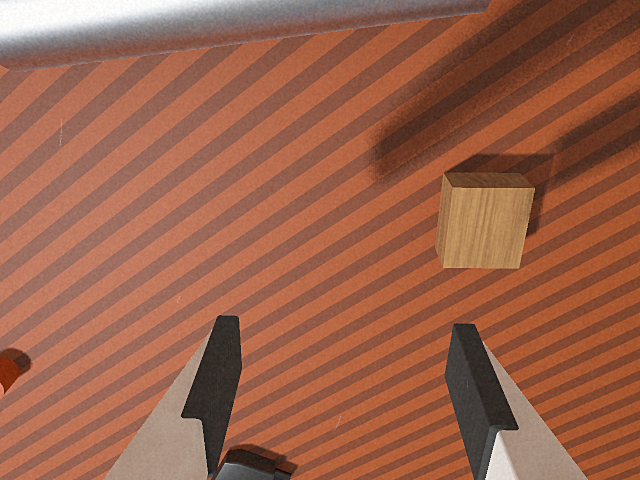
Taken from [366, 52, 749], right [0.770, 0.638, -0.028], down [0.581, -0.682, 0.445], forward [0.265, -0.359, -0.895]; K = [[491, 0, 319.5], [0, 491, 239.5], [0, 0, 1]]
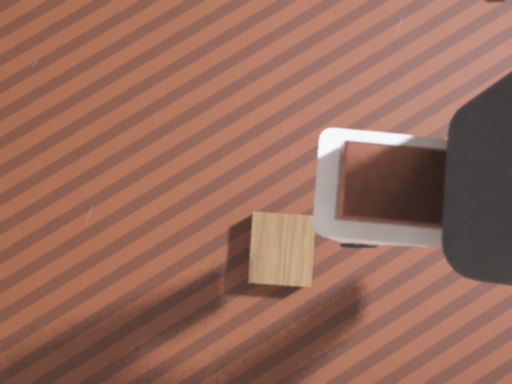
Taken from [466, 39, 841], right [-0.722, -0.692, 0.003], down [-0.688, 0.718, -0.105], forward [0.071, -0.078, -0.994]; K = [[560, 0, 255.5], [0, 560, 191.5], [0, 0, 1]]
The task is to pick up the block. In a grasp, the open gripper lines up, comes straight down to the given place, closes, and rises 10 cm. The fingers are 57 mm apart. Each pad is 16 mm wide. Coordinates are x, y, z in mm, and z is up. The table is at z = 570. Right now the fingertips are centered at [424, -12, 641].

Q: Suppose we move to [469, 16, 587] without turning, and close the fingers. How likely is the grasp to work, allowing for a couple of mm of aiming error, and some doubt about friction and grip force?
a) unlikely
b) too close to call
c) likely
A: b

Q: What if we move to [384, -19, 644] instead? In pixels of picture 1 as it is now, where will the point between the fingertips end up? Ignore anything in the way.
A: [208, 288]

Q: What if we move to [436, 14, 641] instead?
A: [445, 309]
